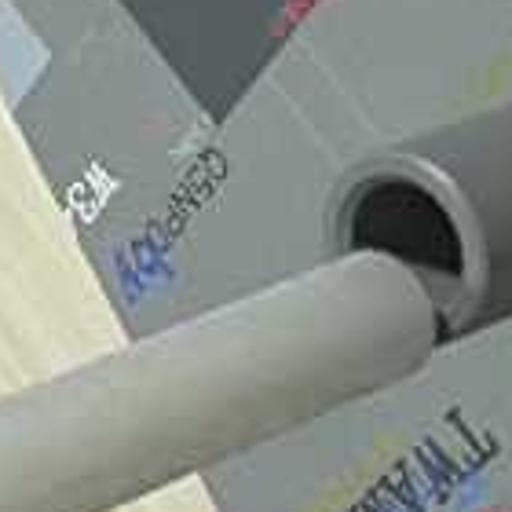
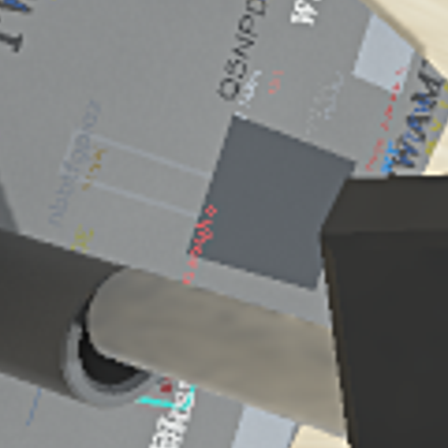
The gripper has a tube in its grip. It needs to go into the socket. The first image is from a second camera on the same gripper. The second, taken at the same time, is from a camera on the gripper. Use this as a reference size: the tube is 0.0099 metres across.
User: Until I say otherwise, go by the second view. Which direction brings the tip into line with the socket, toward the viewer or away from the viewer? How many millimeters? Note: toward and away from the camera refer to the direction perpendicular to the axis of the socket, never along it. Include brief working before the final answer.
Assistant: The second view: tip at (127, 313), socket at (124, 340)
The first view: tip at (380, 315), socket at (398, 251)
Let g be the gap along the axis, d the offset away from the second view's camera, and s the offset downward in the second view
s ≈ -2.8 mm
In the second view it looks -0.7 mm out along the axis: 0.68 g + 0.74 d + 0.01 s = -0.7
In the first view it looks 3.9 mm across the axis (down is positive): -0.96 d - 0.28 s = 3.9
Solving: g = 2.5 mm, d = -3.2 mm
Answer: 3.2 mm away
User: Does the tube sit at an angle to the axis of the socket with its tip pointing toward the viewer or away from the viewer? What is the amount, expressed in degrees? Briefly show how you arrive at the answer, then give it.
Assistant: If it were straight, the tube would be seen about 42° from end-on
It's seen about 42° from end-on
Its back end leans 42 - 42 = 0°
Answer: 0°
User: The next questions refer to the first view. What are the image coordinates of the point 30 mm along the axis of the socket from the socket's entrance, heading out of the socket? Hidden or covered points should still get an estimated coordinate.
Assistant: (112, 363)
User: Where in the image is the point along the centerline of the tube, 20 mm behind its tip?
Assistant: (196, 394)
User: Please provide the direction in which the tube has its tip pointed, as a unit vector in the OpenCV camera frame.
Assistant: [0.79, -0.27, 0.55]
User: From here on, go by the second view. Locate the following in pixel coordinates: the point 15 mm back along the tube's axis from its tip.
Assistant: (224, 345)
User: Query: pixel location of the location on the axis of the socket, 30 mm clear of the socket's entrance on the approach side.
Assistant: (326, 408)
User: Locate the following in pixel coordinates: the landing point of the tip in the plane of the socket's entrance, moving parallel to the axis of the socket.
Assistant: (111, 308)
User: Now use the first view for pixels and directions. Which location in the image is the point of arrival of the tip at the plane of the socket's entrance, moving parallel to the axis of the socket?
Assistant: (401, 306)
